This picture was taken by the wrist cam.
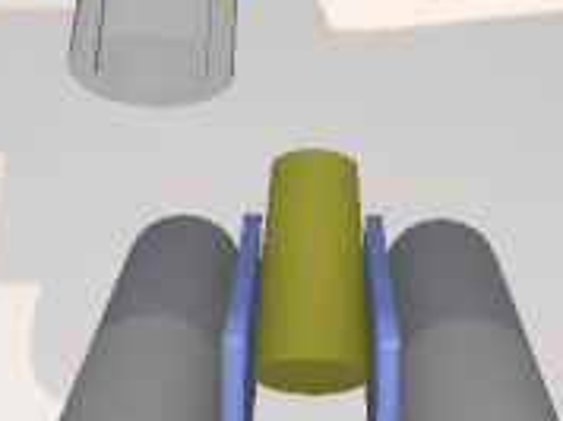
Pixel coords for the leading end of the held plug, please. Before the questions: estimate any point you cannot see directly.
(314, 168)

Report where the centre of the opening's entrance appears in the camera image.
(150, 72)

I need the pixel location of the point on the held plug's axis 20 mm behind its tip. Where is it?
(311, 337)

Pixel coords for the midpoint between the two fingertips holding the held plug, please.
(312, 285)

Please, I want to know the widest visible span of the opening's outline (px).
113 px

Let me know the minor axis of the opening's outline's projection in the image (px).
50 px

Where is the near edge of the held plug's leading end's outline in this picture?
(317, 148)

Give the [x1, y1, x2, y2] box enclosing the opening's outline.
[93, 46, 207, 96]

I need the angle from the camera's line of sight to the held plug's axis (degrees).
65 degrees

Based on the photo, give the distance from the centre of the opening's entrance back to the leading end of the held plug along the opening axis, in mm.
3 mm

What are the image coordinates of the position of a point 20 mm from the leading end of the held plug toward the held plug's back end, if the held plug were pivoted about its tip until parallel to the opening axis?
(312, 340)

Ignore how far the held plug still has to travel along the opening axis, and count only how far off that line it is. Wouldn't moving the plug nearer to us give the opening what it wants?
Yes

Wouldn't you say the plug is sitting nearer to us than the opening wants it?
No

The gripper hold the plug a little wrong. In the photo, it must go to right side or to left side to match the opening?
Left side

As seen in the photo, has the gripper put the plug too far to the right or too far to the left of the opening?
It has put it too far to the right.
